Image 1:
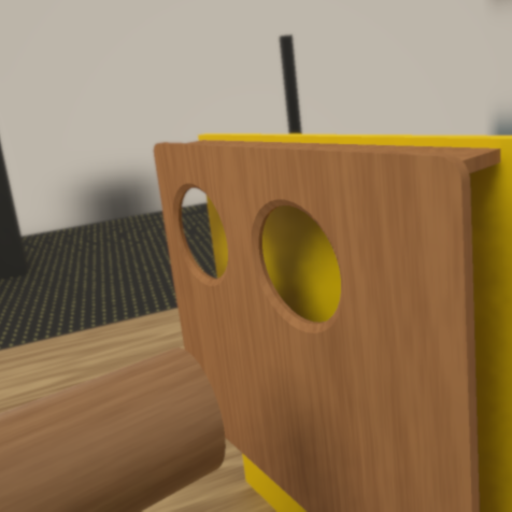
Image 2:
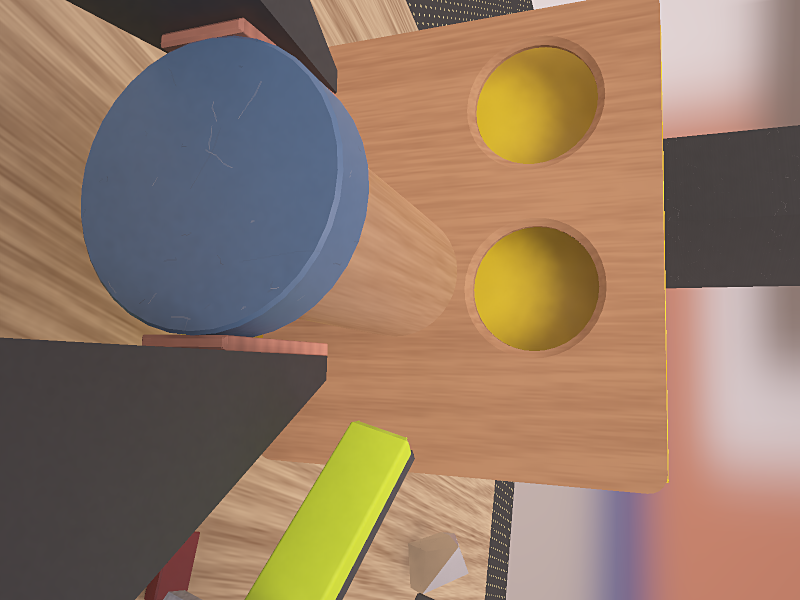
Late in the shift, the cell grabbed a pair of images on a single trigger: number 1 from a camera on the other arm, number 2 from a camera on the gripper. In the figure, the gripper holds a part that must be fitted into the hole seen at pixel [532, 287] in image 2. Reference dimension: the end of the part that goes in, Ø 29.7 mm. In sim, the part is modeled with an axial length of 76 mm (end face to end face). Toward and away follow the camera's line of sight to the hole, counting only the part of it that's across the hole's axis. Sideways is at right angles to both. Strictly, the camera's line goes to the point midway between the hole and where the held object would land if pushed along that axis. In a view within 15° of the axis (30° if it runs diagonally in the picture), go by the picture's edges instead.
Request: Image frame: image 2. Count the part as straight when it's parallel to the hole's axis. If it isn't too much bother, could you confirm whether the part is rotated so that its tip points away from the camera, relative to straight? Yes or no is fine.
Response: Yes

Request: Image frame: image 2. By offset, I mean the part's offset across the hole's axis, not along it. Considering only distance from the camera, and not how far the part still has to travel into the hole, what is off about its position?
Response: It is too far from the camera

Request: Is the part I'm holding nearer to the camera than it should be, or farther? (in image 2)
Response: It's farther than it should be.

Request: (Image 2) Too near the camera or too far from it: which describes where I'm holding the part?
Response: Too far from it.

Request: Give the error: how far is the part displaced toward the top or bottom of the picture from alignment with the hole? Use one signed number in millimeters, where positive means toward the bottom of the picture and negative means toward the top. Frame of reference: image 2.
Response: +11 mm

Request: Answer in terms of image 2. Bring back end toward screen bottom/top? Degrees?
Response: Toward screen bottom, 2°

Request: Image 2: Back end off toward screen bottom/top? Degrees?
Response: Toward screen top, 2°

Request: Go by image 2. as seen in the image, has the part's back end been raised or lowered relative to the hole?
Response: it's been raised.
